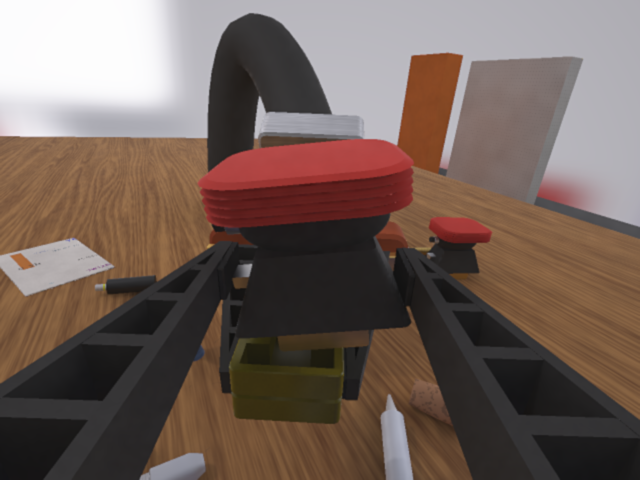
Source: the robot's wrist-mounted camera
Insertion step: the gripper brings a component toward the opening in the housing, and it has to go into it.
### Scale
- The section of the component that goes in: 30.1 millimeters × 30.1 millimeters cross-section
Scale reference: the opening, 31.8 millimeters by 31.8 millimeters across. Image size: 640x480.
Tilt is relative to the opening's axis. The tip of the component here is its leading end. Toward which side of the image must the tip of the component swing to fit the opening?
Left
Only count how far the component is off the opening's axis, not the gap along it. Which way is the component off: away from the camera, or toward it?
away
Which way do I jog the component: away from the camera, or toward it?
toward
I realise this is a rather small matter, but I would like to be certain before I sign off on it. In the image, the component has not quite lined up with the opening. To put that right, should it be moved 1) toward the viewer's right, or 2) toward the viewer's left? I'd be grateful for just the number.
2
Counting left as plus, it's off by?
-12.1 mm
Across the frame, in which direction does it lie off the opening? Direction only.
right
